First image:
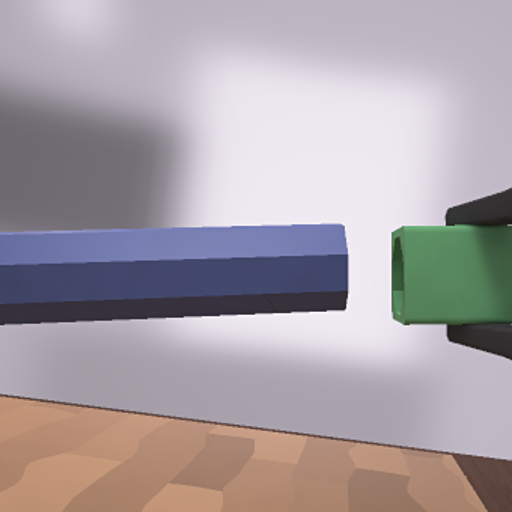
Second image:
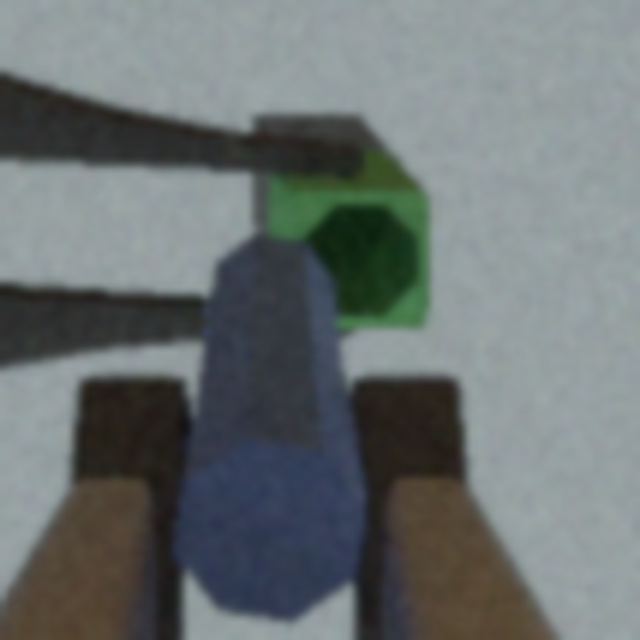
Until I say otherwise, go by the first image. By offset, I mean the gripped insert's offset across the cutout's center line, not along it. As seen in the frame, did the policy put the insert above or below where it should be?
Above
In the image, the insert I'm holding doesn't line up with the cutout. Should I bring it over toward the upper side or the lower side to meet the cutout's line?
lower
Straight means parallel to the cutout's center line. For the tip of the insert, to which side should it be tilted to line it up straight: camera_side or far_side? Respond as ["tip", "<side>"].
["tip", "camera_side"]
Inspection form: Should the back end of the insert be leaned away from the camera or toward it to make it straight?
The back end should be leaned 4° away from the camera.
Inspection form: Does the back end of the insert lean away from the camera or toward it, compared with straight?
The back end leans 4° toward the camera.
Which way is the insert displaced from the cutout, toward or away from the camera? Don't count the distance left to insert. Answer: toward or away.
toward
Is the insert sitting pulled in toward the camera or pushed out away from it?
Pulled in toward the camera, 10.2 mm.
